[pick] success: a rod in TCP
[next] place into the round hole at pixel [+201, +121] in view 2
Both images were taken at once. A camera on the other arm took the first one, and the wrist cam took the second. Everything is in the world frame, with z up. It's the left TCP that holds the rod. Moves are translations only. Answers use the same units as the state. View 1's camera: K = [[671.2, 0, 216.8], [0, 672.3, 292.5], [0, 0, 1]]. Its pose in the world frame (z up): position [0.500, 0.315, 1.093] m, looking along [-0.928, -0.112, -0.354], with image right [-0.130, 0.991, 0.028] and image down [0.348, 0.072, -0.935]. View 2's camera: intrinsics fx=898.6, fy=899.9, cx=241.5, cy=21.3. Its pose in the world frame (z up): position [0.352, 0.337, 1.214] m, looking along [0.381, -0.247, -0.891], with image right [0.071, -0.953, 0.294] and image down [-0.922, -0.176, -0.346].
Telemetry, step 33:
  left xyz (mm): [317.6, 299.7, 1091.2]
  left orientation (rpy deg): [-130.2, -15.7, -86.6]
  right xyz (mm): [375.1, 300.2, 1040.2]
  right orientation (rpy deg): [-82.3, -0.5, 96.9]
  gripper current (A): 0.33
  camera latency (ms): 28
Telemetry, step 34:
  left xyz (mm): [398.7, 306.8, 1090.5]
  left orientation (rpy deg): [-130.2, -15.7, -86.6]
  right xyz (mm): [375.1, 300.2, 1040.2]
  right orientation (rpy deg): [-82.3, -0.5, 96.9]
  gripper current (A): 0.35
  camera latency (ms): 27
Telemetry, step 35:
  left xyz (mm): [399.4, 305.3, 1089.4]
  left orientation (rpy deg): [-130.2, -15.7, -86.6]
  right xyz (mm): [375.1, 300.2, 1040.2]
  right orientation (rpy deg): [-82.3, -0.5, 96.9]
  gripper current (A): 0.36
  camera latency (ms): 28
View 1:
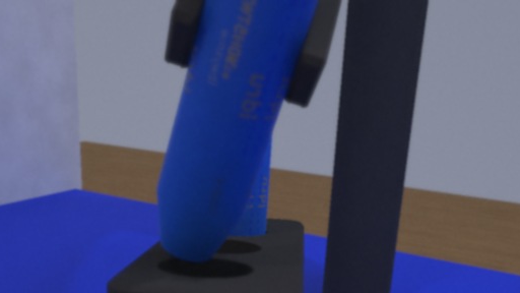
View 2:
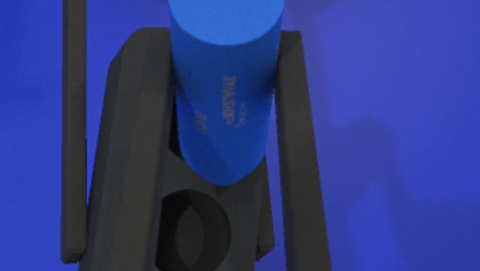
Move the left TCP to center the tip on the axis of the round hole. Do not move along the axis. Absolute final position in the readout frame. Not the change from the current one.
[406.0, 309.6, 1090.1]
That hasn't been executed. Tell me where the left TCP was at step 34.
[398.7, 306.8, 1090.5]
